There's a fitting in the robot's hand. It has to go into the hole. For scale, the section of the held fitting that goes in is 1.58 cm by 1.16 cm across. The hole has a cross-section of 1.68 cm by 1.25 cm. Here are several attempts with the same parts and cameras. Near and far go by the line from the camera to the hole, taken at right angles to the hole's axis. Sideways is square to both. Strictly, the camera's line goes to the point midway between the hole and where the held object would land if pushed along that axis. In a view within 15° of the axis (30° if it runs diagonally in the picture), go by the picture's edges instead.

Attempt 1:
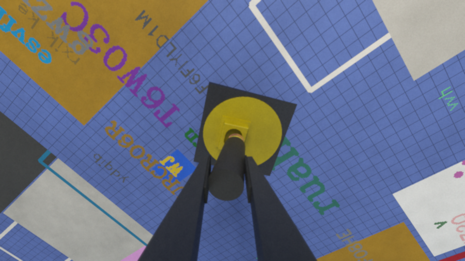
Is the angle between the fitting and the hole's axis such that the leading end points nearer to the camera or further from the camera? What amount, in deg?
nearer, 2.9 degrees
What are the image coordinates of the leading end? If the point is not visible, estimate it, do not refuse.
(235, 142)
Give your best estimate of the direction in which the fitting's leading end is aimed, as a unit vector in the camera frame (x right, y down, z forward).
[0.13, -0.47, 0.88]

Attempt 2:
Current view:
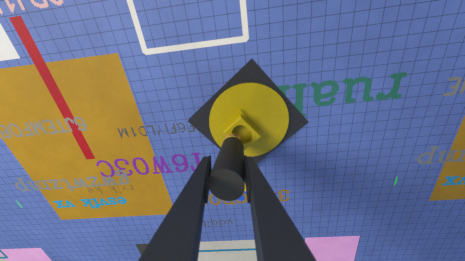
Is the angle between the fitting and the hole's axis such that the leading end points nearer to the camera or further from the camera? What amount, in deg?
nearer, 2.5 degrees
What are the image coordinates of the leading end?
(233, 142)
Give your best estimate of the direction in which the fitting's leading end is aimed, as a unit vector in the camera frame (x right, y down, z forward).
[0.10, -0.46, 0.88]

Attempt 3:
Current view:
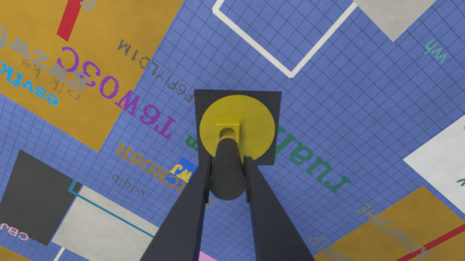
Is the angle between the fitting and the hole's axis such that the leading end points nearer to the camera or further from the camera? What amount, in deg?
0.0 degrees
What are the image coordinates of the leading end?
(227, 144)
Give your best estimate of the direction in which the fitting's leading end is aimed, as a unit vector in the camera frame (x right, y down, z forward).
[-0.02, -0.42, 0.91]

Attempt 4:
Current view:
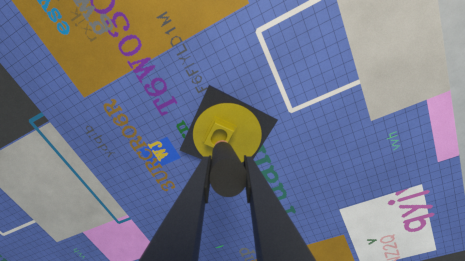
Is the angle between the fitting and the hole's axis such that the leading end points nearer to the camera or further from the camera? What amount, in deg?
further, 10.8 degrees
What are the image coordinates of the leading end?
(222, 149)
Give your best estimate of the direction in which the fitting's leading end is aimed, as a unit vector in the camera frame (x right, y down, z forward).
[-0.12, -0.24, 0.96]

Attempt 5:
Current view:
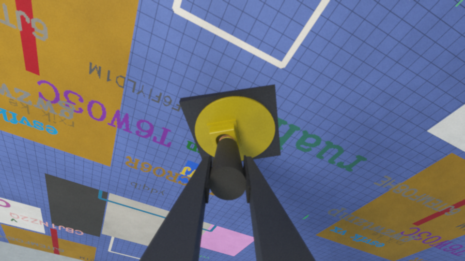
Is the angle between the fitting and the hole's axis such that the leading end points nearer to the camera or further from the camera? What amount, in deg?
further, 12.8 degrees
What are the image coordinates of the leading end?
(227, 144)
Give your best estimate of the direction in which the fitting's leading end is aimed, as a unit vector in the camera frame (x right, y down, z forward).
[-0.02, -0.42, 0.91]

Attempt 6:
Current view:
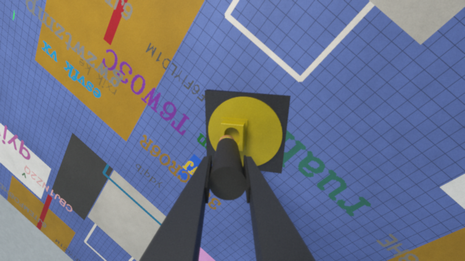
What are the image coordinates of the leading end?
(227, 144)
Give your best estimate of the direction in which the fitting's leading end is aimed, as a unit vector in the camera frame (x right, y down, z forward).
[-0.02, -0.42, 0.91]

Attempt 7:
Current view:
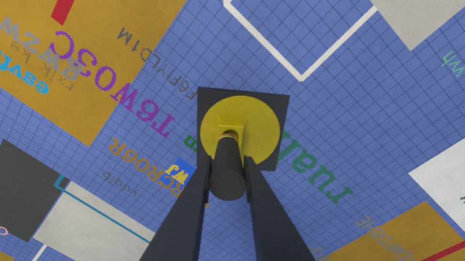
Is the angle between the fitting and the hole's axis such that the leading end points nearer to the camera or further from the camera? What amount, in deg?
nearer, 3.4 degrees
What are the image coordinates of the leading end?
(228, 142)
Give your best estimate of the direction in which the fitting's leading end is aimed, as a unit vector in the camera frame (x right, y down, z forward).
[-0.01, -0.47, 0.88]

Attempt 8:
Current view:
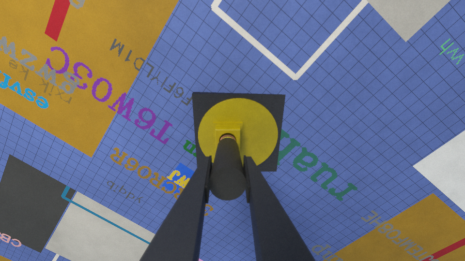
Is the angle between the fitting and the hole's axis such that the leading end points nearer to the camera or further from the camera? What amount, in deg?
further, 0.1 degrees
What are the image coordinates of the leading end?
(227, 143)
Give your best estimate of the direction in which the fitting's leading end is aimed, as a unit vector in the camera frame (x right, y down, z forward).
[-0.02, -0.42, 0.91]
